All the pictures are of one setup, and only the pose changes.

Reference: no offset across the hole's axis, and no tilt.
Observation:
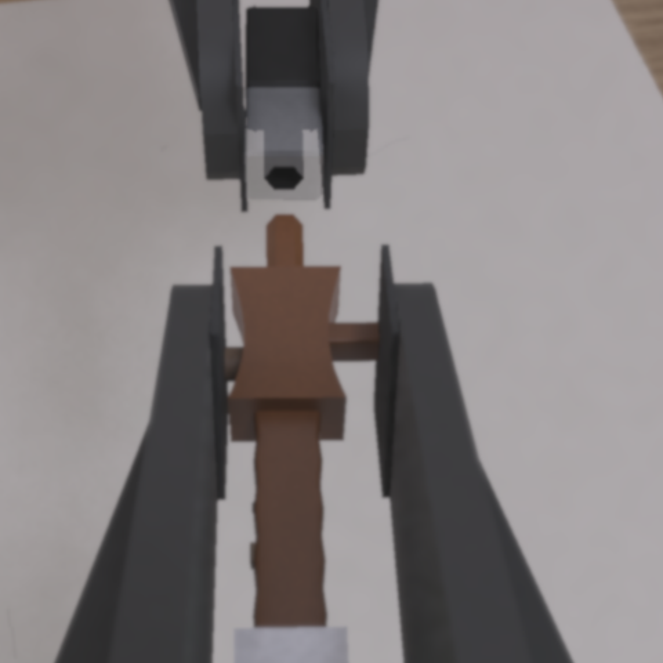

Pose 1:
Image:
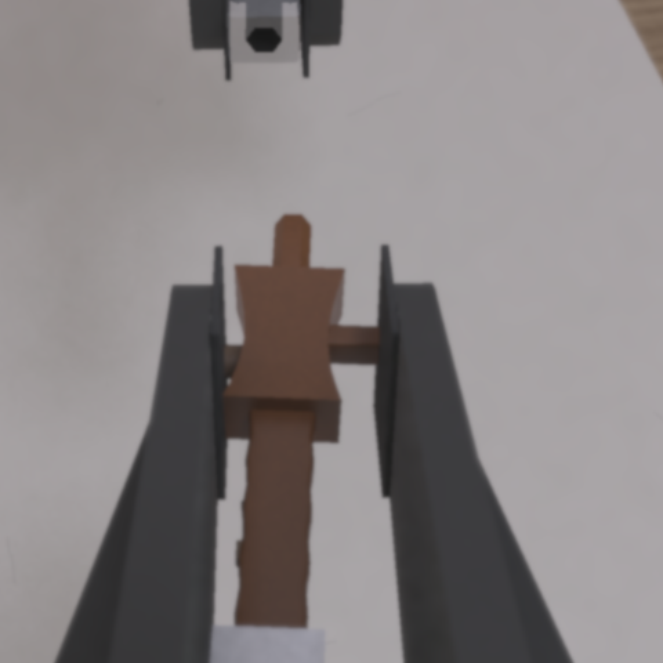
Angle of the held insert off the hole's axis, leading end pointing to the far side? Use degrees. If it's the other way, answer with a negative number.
0
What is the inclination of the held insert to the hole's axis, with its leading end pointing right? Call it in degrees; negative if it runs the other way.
3
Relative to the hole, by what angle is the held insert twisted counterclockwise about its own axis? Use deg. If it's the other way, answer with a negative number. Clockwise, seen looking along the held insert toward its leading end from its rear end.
0
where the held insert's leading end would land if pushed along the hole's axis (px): (289, 46)
